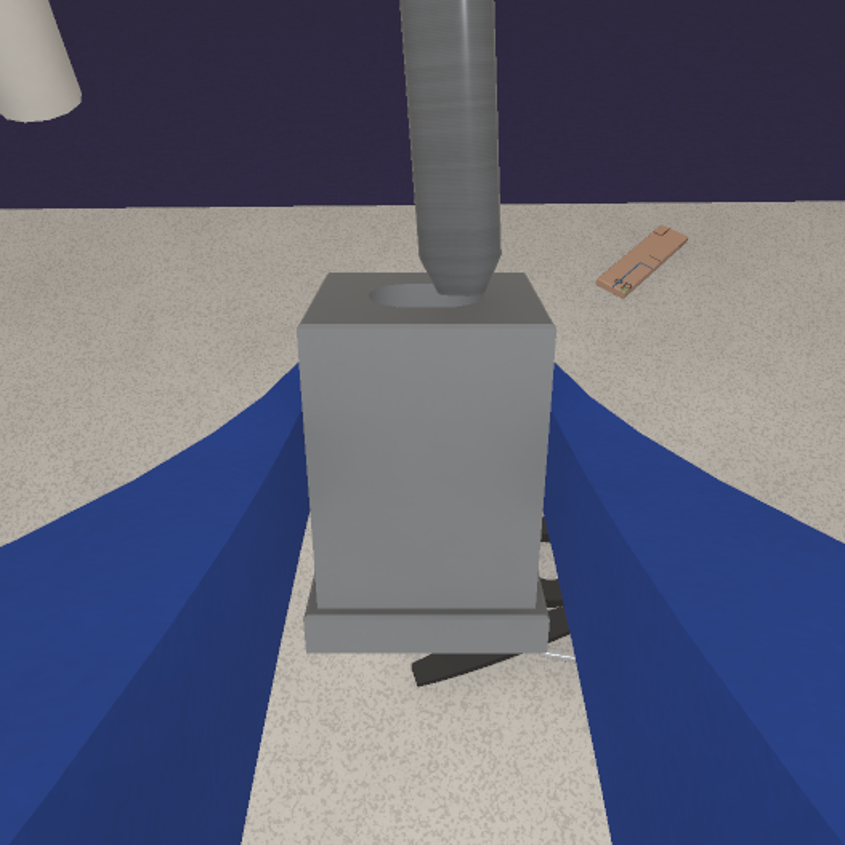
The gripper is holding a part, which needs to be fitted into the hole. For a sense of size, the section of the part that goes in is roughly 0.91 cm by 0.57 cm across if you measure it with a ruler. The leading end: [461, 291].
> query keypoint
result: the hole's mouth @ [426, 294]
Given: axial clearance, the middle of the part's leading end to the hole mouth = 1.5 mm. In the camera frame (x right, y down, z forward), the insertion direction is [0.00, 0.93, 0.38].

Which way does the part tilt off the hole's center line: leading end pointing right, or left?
Right
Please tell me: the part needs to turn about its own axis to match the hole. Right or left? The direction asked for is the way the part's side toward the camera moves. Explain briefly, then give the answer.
Across its leading end, its midline runs from [438, 290] to [485, 292]
Matched to the hole, that would run from [436, 293] to [486, 289]
So it's rolled about 23° left
Answer: Right
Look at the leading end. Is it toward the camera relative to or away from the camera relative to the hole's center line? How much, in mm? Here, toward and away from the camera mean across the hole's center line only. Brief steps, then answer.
Leading end at [461, 291], hole at [426, 294]
Gap along the axis ≈ 1.5 mm
Pushed straight in, it lands at [461, 304]
Its miss has a component of 9.8 px toward the camera
Scale that way ≈ 2.41 px/mm
Offset = 9.8 / 2.41 = 4.1 mm
Answer: Toward, 4.1 mm
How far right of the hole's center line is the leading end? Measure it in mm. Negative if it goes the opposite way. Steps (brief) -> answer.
Leading end at [461, 291], hole at [426, 294]
Gap along the axis ≈ 1.5 mm
Pushed straight in, it lands at [461, 304]
Its miss has a component of 34.9 px right
Scale that way ≈ 8.78 px/mm
Offset = 34.9 / 8.78 = 4.0 mm
Answer: +4.0
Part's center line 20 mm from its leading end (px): [451, 96]
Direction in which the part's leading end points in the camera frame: [0.07, 0.93, 0.37]
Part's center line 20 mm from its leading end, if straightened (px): [465, 95]
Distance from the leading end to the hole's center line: 5.7 mm
